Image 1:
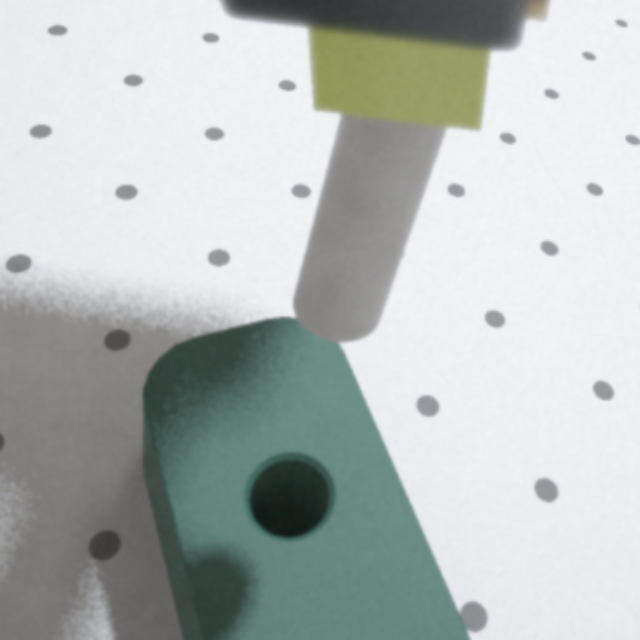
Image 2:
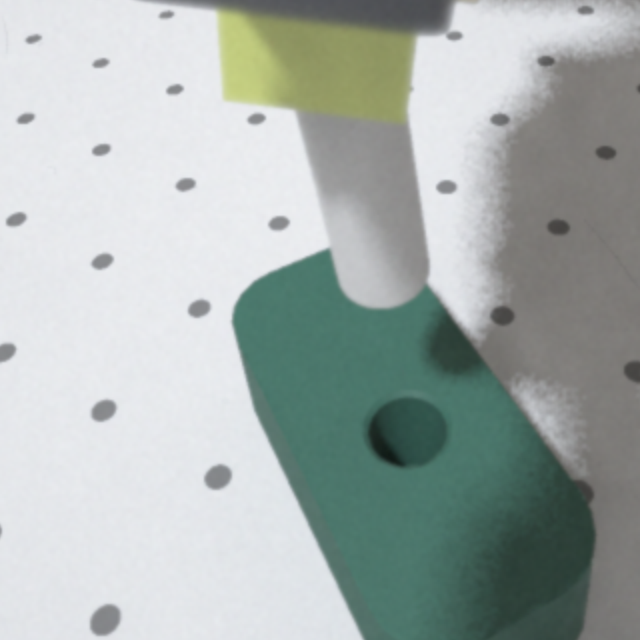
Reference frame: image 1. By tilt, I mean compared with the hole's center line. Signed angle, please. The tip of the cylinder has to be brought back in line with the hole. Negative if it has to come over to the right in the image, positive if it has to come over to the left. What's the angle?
-2.7°

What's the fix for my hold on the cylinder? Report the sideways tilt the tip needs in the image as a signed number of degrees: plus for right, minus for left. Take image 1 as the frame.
2.7°

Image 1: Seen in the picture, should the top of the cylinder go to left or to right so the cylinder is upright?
left

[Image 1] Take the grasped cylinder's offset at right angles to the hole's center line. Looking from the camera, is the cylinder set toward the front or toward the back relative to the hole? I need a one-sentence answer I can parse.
It is set toward the back.

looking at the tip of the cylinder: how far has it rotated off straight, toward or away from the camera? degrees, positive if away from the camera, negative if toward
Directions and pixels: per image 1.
-6.1°

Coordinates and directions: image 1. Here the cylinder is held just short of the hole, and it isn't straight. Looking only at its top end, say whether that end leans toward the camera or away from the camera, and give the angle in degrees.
Away from the camera, 6.1°
